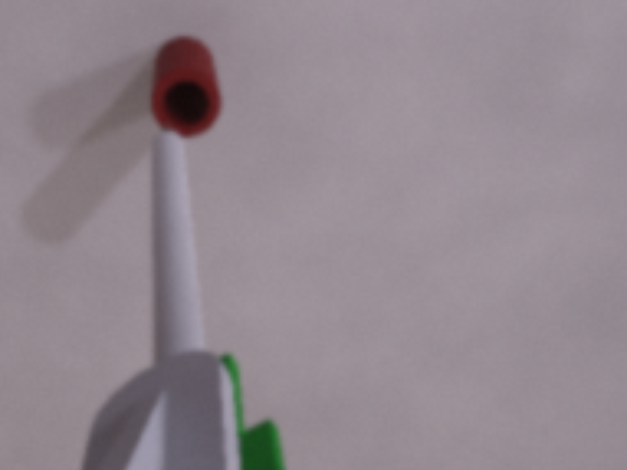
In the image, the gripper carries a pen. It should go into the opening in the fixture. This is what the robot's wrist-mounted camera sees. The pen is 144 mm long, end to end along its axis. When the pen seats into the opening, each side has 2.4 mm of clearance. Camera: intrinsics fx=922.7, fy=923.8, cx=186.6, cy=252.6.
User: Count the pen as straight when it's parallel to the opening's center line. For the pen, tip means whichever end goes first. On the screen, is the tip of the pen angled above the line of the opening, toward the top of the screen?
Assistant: Yes
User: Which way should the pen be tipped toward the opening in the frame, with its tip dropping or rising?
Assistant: dropping
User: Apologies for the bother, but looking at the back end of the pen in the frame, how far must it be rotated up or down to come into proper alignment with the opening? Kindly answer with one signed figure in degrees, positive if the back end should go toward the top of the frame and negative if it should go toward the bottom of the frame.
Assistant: +2°
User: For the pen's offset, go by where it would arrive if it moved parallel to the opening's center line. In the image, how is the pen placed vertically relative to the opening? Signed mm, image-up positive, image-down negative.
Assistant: -2.7 mm
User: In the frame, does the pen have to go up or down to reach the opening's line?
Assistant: It has to go up in the frame.
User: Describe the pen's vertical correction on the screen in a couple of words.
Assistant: Move it up
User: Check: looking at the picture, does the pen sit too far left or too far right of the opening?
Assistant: Too far left
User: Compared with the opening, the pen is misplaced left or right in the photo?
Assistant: Left
